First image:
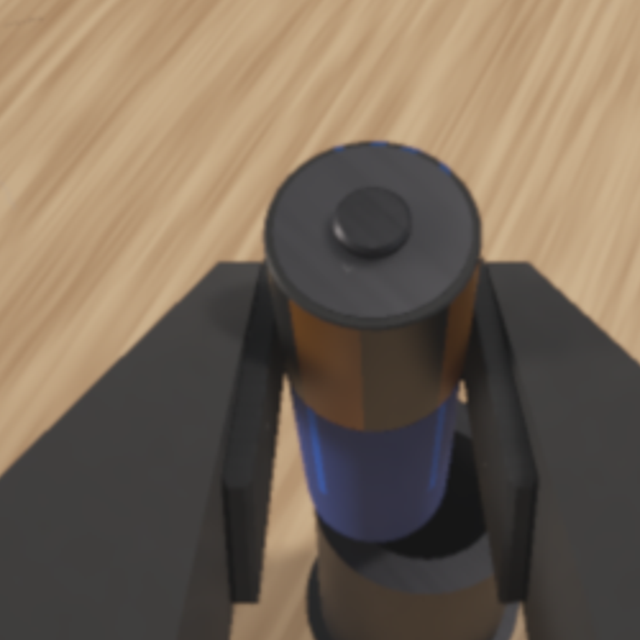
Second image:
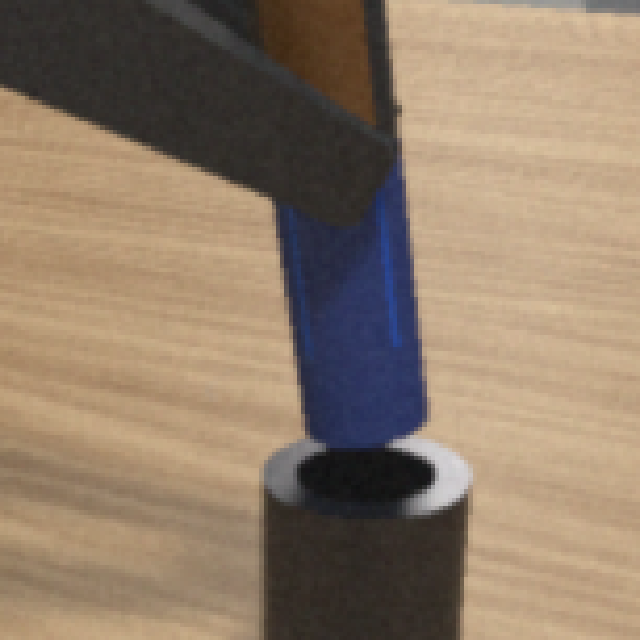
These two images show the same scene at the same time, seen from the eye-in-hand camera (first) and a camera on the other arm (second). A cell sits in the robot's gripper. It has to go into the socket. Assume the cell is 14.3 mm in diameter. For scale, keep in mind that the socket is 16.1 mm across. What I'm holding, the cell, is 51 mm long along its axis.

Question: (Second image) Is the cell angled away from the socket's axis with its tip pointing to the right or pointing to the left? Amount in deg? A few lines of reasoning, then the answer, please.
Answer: Tip at [367, 426]
30 mm back along its center line: [334, 164]
If it were straight, that would be at [375, 162]
The difference has a component of 40.8 px to the left
At about 9.48 px/mm, that's 40.8 / 9.48 = 4.3 mm
Its top leans asin(4.3 / 30) = 8° that way, so its tip points to the right
Answer: Right, 8°
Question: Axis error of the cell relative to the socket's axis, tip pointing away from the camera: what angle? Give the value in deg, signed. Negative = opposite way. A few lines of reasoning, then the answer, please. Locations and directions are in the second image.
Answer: If it were straight, the cell would be seen about 67° from end-on
It's seen about 68° from end-on
Its top leans 68 - 67 = 1° further from the camera, so its tip points nearer to the camera
Answer: -1
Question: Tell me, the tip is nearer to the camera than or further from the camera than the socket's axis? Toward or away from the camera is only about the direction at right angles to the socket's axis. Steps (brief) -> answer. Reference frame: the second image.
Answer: The second image: tip at [367, 426], socket at [366, 472]
The first image: tip at [375, 476], socket at [424, 490]
Let g be the gap along the axis, d the offset away from the second image's camera, and s the offset to the right in the second image
s ≈ 0.0 mm
In the second image it looks 5.4 mm out along the axis: 0.91 g + 0.42 d = 5.4
In the first image it looks -5.1 mm across the axis (right is positive): -0.99 d - 0.14 s = -5.1
Solving: g = 3.6 mm, d = 5.2 mm
Answer: Further
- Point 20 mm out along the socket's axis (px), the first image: [435, 393]
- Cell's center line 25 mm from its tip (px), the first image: [374, 381]
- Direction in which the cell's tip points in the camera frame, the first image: [0.02, 0.51, 0.86]
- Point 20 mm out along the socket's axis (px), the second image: [371, 302]
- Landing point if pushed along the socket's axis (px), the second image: [366, 454]
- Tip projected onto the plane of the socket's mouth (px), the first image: [375, 490]
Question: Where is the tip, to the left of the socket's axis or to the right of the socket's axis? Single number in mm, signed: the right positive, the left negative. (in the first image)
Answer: -5.2
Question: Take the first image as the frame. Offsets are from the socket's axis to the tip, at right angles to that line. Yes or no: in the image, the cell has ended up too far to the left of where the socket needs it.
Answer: Yes
